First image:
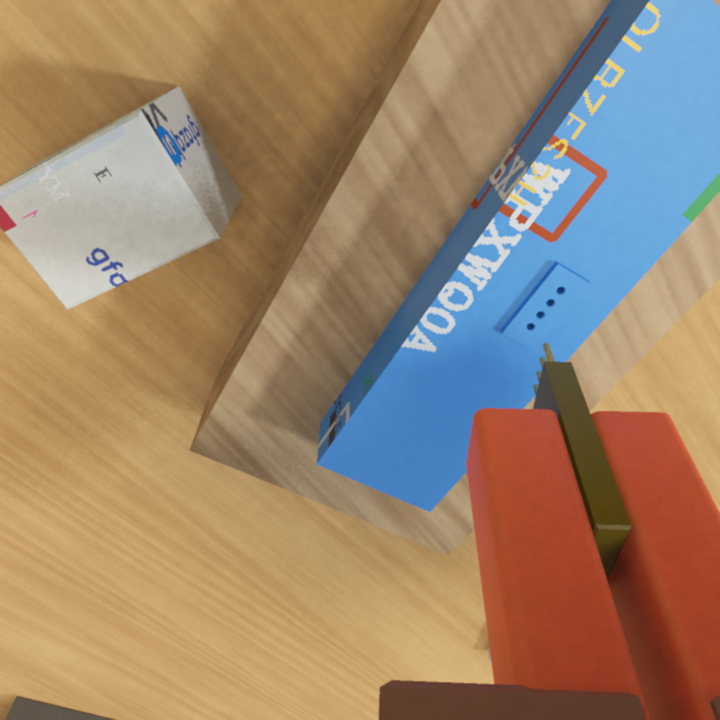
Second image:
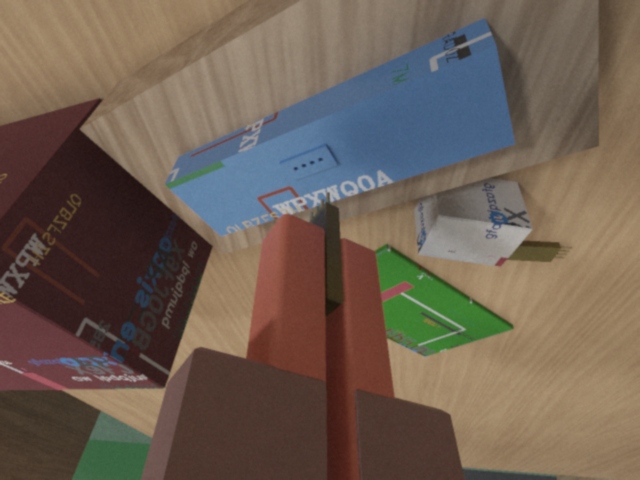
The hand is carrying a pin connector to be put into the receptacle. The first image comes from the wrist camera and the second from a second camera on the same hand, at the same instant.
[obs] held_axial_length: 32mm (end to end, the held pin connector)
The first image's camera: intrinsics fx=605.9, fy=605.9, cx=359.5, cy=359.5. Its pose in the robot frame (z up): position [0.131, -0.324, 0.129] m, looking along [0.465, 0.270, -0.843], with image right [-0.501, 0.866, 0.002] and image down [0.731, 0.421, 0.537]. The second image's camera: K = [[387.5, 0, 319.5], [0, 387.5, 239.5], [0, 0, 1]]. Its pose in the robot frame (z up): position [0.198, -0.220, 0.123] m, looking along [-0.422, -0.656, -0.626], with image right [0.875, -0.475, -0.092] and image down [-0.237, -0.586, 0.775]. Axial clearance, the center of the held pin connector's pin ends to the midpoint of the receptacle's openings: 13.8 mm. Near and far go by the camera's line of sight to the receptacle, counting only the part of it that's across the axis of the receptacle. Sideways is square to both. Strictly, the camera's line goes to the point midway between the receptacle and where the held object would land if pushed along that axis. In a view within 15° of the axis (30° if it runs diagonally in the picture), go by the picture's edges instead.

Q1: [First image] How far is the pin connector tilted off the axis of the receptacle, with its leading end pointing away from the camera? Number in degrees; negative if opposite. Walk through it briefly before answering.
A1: If it were straight, the pin connector would be seen about 37° from end-on
It's seen about 41° from end-on
Its rear end leans 41 - 37 = 4° farther from the camera, so its leading end points closer to the camera
Answer: -4
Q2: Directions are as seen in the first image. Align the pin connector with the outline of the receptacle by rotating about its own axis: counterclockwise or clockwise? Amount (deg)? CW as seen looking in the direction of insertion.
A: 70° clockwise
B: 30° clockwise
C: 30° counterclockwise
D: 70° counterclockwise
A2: B
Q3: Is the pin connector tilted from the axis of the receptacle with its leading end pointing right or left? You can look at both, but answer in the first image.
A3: Right
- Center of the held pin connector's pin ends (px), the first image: (541, 366)
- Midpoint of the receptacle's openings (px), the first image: (545, 309)
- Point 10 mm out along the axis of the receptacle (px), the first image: (562, 340)
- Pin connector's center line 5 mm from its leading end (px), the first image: (548, 389)
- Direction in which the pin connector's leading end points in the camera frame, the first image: [0.04, -0.63, 0.78]
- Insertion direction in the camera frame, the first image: [0.00, -0.54, 0.84]
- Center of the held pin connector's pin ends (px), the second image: (319, 203)
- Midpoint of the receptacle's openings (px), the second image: (308, 164)
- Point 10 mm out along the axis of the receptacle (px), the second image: (303, 190)
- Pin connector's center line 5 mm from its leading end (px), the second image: (319, 217)
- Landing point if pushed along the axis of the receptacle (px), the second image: (324, 166)
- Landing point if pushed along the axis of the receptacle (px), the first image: (519, 320)
